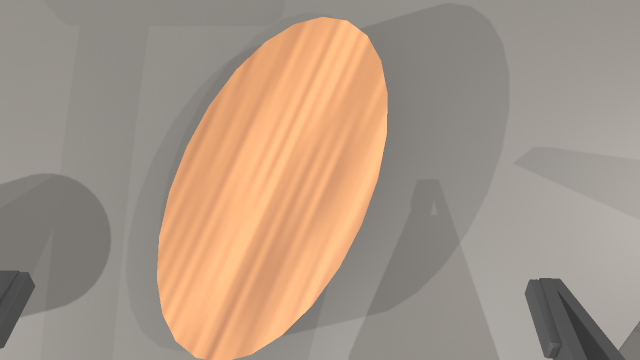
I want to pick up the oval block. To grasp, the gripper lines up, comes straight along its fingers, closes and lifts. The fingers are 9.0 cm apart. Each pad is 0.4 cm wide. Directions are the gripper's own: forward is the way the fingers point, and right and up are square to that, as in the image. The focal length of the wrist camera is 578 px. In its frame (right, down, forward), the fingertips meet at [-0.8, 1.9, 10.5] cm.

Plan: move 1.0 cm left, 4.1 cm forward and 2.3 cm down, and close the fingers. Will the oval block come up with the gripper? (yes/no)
yes
